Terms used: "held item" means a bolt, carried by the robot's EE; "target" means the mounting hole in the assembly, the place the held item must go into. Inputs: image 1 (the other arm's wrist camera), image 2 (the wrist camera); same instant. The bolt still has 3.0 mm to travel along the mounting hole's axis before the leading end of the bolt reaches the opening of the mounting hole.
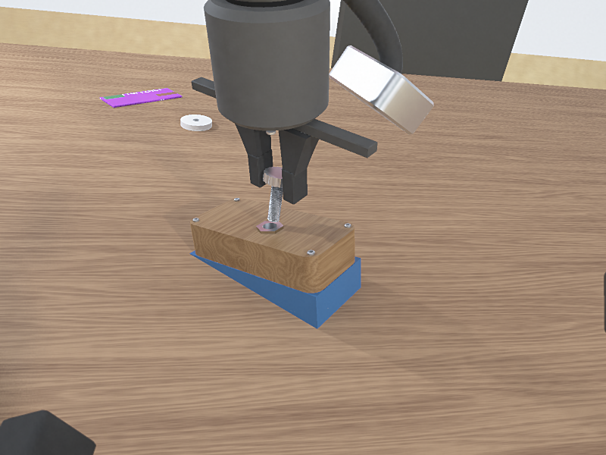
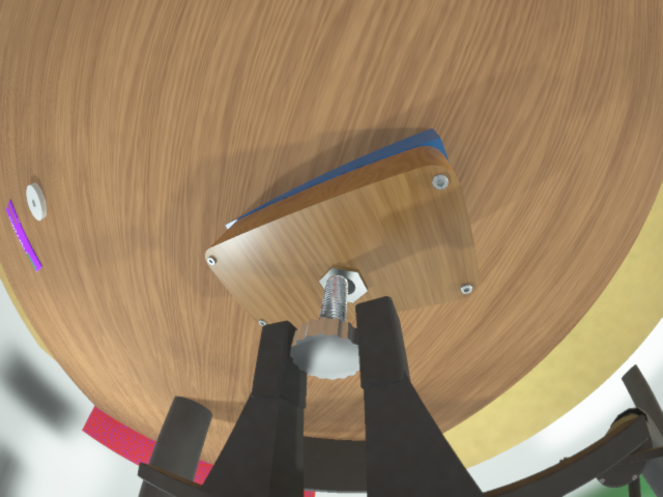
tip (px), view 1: [273, 219]
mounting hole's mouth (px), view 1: [269, 225]
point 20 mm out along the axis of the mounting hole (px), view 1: [266, 197]
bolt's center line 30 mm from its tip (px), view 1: [278, 177]
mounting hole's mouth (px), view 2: [343, 286]
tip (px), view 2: [336, 283]
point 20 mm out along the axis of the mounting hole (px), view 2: [329, 329]
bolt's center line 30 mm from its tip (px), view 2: [328, 349]
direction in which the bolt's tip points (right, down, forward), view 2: [0.09, -0.47, 0.88]
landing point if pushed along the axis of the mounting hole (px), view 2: [338, 278]
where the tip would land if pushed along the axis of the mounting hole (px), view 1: [273, 223]
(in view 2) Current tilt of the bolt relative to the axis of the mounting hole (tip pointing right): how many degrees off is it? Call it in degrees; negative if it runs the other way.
-7
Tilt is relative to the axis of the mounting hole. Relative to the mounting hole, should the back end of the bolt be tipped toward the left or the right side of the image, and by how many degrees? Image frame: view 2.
Toward the left side, 7 degrees
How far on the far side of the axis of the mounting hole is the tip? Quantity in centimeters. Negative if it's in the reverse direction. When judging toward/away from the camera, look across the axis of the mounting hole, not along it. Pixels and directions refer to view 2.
-0.3
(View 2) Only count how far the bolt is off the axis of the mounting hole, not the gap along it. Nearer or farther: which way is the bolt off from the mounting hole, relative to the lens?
Nearer
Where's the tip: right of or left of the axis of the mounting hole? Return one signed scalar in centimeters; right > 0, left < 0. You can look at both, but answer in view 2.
-0.2
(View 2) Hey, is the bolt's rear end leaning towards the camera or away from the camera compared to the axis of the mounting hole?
towards
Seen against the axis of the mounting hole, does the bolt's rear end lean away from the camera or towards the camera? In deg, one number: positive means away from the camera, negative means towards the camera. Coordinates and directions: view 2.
-10
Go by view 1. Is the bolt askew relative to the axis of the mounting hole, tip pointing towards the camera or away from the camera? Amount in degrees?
away, 5°
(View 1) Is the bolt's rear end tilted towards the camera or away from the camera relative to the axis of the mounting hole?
towards
